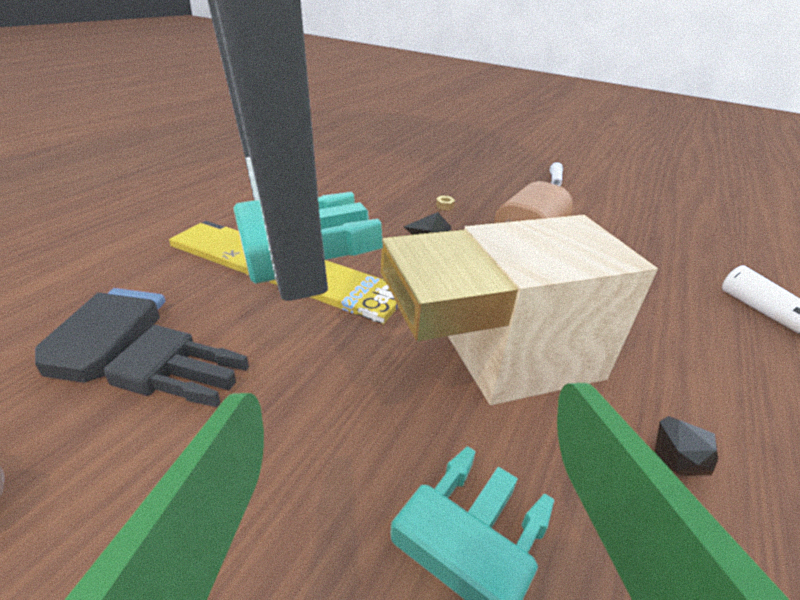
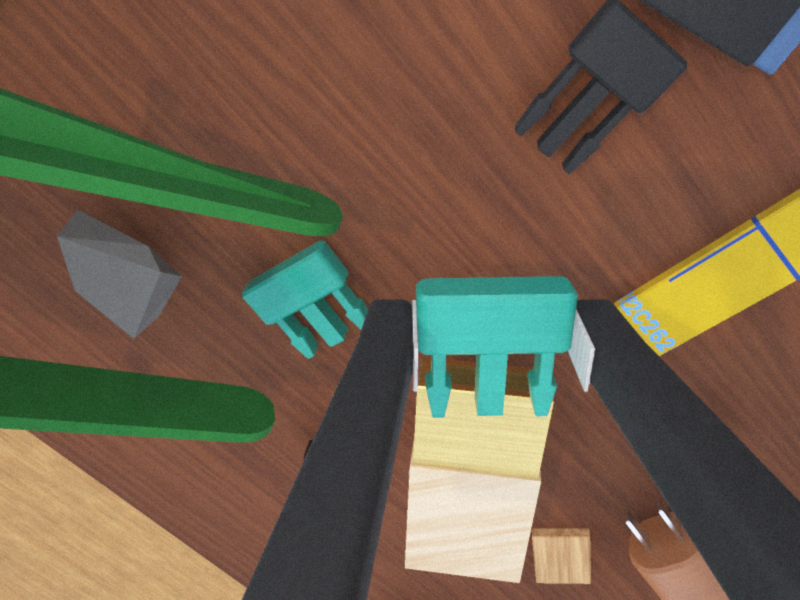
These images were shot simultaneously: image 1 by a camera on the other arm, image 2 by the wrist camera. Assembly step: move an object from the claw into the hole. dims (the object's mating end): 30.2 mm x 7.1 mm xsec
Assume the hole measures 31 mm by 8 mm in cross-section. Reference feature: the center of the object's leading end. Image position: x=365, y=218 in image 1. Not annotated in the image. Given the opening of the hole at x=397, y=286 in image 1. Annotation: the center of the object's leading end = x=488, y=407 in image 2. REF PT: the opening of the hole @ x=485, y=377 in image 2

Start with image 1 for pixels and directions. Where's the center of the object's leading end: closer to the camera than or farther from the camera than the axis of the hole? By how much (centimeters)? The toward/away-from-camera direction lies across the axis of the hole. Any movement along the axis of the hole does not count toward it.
Closer, 1.26 cm
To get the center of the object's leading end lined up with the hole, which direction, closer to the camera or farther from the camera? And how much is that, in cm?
Farther, 1.26 cm
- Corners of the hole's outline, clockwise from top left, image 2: x=431, y=363, x=541, y=374, x=542, y=392, x=428, y=381
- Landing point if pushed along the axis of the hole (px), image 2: x=484, y=439
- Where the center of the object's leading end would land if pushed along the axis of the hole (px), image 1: x=402, y=215
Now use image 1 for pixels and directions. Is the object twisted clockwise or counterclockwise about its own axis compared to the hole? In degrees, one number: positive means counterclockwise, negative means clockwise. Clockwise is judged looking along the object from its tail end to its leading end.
+7
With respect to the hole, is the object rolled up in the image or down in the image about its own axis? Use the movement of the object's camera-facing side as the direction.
Up
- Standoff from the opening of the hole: 1.05 cm
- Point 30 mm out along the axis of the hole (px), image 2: x=497, y=286
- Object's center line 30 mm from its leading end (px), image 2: x=494, y=297
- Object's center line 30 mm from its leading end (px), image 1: x=252, y=239
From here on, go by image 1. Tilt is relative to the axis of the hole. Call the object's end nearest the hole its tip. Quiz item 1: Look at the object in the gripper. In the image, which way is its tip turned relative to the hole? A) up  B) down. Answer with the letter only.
A
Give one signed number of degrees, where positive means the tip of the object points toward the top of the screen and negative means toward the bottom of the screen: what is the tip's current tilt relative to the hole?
5
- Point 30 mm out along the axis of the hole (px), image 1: x=298, y=299
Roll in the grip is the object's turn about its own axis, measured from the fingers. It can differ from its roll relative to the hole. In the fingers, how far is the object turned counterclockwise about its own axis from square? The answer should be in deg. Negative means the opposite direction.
0
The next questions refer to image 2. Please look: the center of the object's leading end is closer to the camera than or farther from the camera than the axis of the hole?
Closer
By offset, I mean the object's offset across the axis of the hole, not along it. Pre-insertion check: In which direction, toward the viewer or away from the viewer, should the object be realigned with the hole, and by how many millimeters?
Away from the viewer, 23.9 mm
